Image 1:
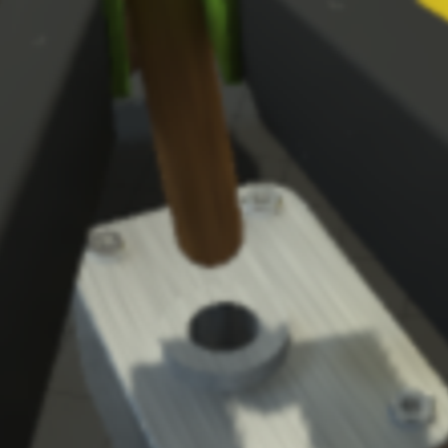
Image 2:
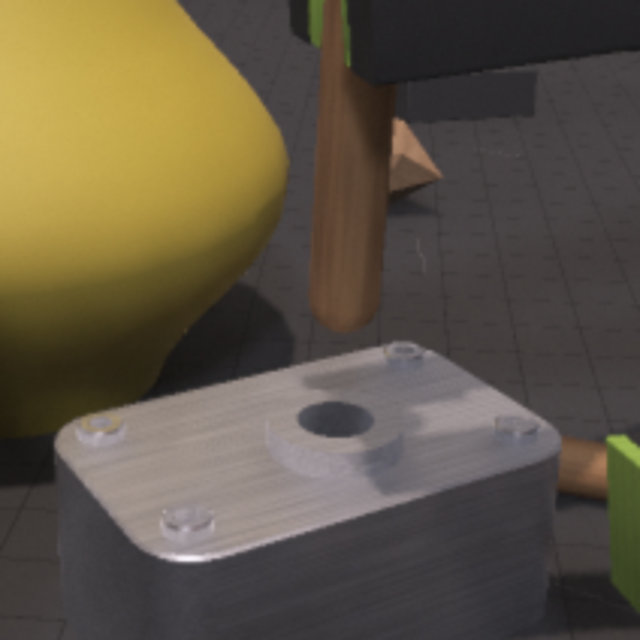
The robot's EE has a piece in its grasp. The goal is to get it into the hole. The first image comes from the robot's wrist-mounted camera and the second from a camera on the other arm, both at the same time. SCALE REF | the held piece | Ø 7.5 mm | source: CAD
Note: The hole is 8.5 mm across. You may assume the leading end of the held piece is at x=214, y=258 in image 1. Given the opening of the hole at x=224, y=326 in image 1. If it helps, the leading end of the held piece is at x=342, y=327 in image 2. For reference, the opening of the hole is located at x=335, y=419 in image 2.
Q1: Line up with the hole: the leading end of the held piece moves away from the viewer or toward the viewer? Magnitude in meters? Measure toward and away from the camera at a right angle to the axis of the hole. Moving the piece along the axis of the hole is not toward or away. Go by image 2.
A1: Away, 0.0005 m
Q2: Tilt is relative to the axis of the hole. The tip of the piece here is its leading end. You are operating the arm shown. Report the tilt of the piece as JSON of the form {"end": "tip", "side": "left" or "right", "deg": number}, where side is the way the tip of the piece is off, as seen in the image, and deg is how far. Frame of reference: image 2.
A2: {"end": "tip", "side": "left", "deg": 1.6}
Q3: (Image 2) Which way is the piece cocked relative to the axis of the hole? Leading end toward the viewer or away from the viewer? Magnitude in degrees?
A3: Away, 5.3 degrees
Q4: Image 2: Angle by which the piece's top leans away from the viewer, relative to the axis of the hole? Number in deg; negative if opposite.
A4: -5.3
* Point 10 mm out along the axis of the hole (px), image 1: x=220, y=264
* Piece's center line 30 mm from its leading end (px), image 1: x=171, y=33
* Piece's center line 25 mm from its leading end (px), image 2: x=356, y=104
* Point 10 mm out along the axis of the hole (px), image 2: x=338, y=335
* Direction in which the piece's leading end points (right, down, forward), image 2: [-0.02, 0.90, 0.44]
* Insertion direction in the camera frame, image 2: [0.00, 0.94, 0.35]
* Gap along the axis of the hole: 0.0112 m
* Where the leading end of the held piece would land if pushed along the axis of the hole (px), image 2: x=339, y=421
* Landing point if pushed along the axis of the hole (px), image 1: x=219, y=328
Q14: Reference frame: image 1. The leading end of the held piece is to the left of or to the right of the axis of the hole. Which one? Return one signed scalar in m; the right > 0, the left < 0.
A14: -0.0006
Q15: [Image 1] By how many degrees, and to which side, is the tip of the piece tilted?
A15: 5.5° to the right
